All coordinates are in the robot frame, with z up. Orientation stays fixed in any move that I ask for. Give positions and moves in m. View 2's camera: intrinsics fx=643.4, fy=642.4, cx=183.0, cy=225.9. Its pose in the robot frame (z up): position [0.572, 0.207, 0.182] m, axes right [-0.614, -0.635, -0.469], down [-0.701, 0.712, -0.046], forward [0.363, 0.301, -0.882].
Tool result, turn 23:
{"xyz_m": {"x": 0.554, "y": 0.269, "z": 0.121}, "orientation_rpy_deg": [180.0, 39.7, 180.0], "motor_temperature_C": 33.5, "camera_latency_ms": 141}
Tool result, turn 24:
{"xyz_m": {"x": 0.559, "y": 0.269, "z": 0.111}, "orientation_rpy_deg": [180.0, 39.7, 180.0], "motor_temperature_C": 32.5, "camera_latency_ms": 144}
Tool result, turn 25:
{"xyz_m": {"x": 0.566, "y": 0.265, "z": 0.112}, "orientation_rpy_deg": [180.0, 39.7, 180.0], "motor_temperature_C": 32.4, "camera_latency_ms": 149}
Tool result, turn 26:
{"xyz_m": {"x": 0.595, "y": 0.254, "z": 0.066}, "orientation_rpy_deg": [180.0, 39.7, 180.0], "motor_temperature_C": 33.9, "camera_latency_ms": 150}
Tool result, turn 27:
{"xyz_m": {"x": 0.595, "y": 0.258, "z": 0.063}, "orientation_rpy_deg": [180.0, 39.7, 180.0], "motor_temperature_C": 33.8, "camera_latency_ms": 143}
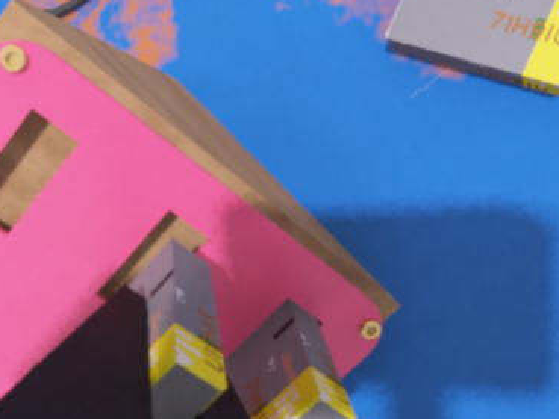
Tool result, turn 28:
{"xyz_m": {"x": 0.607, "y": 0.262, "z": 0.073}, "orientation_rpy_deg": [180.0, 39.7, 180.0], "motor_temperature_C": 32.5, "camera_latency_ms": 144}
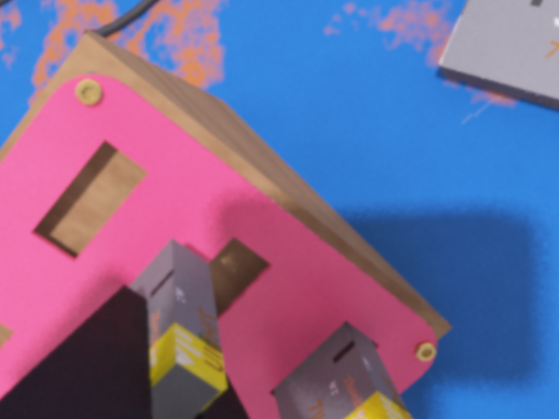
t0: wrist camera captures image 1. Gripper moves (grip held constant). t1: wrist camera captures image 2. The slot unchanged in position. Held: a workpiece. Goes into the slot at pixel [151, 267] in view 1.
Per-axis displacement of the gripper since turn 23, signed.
{"x": 0.053, "y": -0.007, "z": -0.048}

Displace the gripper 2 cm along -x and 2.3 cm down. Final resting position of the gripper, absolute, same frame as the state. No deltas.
{"x": 0.587, "y": 0.262, "z": 0.050}
